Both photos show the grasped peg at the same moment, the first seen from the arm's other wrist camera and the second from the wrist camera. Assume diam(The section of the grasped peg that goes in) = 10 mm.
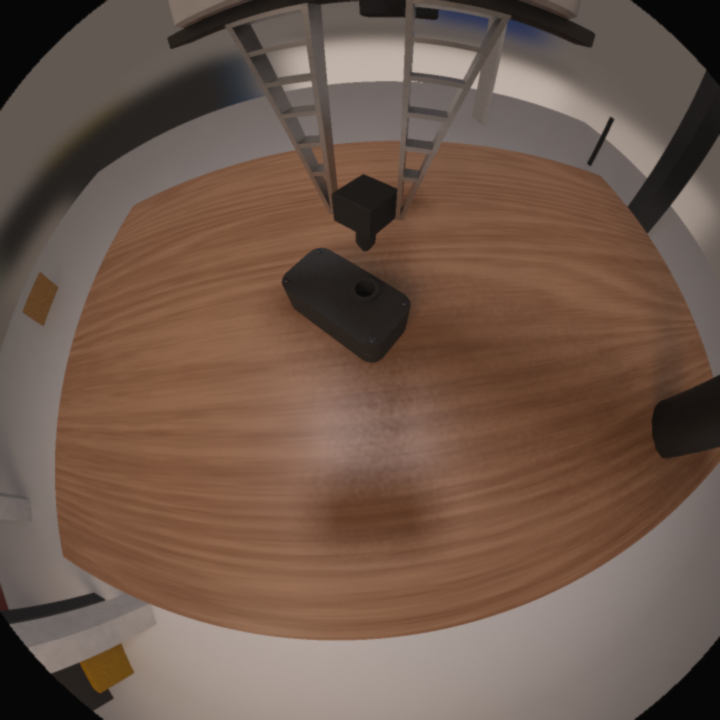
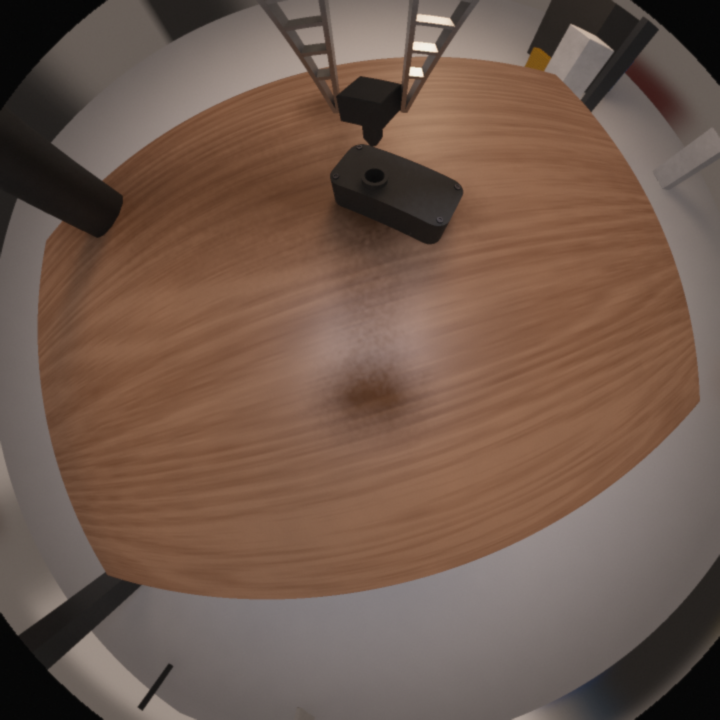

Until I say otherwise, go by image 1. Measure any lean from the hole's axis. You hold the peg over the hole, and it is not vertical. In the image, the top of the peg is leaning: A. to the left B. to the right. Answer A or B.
B
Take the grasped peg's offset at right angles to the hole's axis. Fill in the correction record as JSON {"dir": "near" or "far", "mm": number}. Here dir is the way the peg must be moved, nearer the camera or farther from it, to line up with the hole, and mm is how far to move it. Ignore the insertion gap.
{"dir": "near", "mm": 2.8}
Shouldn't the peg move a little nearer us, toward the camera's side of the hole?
Yes
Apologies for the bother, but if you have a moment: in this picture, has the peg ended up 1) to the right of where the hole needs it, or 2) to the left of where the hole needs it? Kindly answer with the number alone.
1
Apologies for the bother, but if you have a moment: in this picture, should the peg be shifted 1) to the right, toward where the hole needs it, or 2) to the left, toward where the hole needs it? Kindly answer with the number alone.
2
